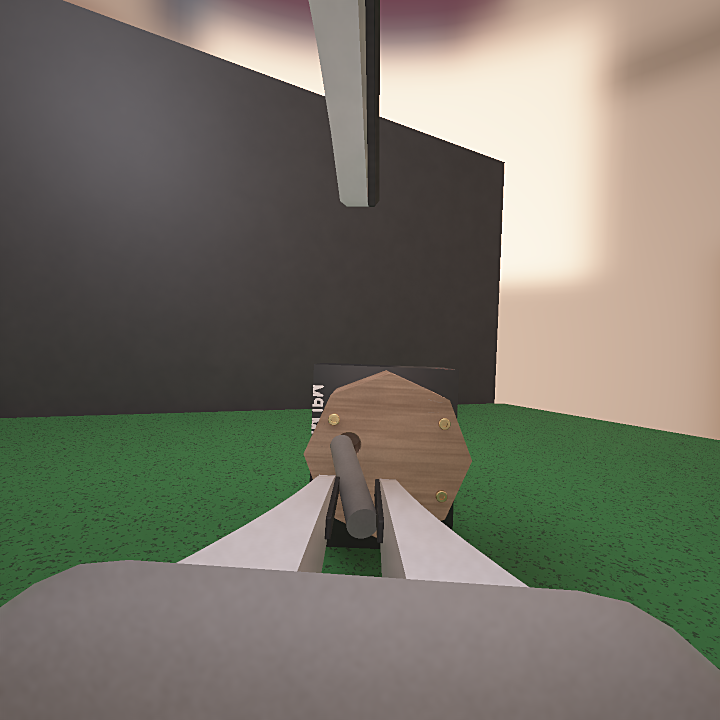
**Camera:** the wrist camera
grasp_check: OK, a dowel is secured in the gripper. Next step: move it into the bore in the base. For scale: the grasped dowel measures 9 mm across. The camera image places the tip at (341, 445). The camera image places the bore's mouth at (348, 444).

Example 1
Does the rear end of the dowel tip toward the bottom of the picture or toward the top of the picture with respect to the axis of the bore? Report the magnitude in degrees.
11° down
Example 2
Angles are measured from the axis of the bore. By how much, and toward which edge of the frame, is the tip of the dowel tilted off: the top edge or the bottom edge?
11° toward the top edge
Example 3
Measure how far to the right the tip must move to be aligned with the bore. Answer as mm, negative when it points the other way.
+2.9
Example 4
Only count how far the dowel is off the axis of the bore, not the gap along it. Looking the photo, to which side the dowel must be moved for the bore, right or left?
Right
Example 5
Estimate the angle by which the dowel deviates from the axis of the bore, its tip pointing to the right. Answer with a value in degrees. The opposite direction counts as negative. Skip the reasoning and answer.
-11
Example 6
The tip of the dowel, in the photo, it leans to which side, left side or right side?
left
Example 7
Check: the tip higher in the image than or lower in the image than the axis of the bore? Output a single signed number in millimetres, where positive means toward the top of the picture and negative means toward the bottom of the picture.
+0.5
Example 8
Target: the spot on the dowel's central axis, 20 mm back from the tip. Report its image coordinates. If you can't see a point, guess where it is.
(348, 470)
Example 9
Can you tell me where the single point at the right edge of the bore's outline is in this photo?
(360, 444)
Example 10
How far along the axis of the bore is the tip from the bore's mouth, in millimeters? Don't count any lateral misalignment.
Unclear from nearly end-on: about 0 to 12 mm. A side view would settle it.
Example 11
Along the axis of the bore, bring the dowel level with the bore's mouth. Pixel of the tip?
(341, 443)
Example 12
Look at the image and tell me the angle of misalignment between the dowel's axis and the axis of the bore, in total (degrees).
16
